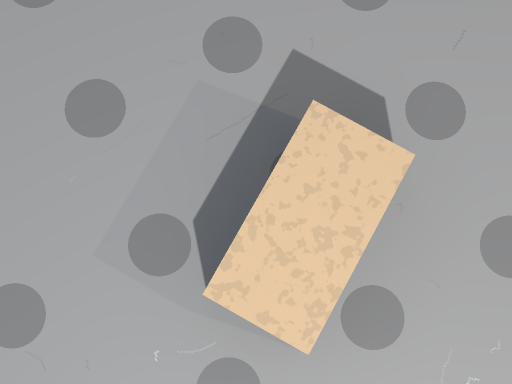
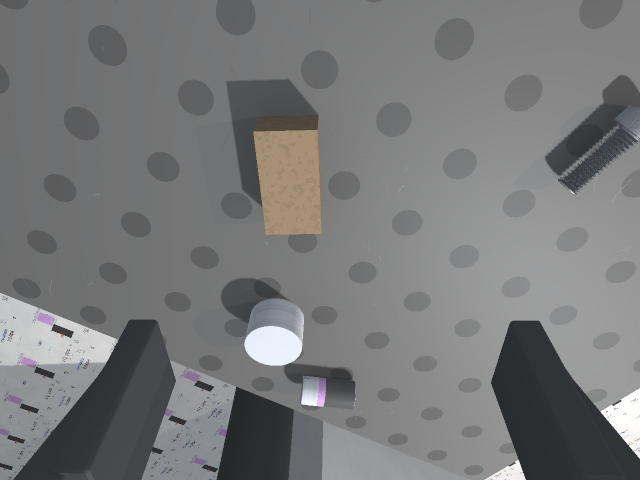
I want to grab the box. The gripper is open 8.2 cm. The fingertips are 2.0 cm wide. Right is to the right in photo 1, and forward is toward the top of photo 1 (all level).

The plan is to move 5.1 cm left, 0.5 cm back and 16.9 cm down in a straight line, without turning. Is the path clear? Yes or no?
Yes
